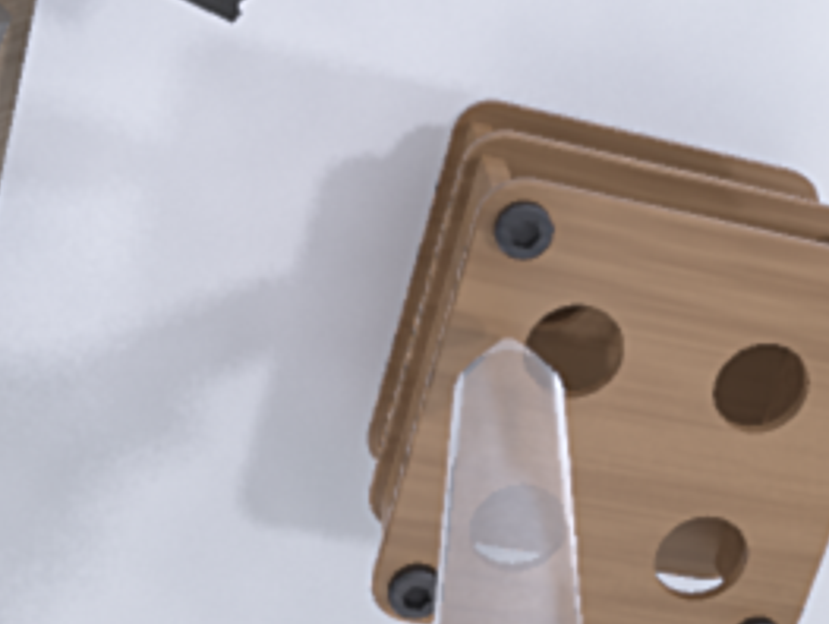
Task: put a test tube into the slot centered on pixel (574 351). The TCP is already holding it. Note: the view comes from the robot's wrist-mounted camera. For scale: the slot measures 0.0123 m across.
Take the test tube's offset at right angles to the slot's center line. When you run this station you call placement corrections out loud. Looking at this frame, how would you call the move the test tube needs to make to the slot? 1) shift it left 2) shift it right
2
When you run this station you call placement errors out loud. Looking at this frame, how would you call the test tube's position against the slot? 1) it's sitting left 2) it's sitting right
1
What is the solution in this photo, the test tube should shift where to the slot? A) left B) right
B
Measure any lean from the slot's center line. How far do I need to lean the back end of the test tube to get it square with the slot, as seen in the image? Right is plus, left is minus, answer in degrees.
7.5°
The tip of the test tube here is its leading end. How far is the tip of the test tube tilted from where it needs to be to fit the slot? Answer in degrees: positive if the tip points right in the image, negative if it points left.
+7.5°
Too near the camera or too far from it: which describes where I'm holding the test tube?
Too near the camera.
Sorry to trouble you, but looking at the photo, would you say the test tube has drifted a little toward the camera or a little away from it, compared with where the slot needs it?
toward
